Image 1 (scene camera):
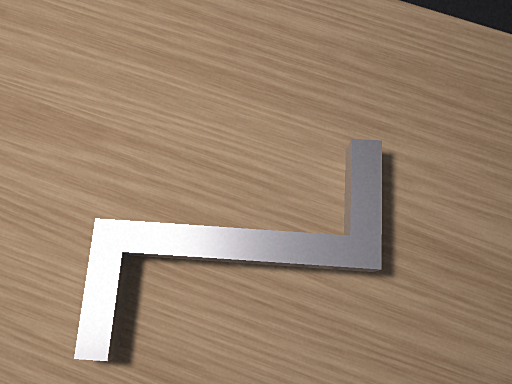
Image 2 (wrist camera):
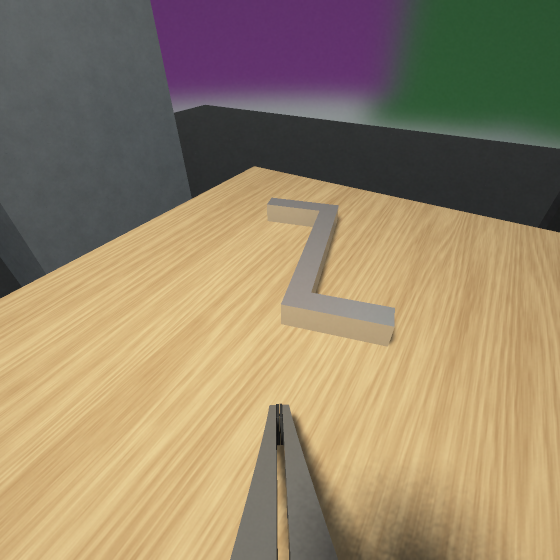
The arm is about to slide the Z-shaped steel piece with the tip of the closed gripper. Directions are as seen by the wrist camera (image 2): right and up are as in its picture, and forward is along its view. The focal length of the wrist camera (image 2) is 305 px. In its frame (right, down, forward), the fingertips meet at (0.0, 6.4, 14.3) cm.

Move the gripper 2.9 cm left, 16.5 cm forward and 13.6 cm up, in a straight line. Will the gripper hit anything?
No.

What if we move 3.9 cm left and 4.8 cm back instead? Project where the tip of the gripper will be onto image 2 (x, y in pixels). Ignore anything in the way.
(155, 485)

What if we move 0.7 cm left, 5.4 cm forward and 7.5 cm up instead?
(269, 262)
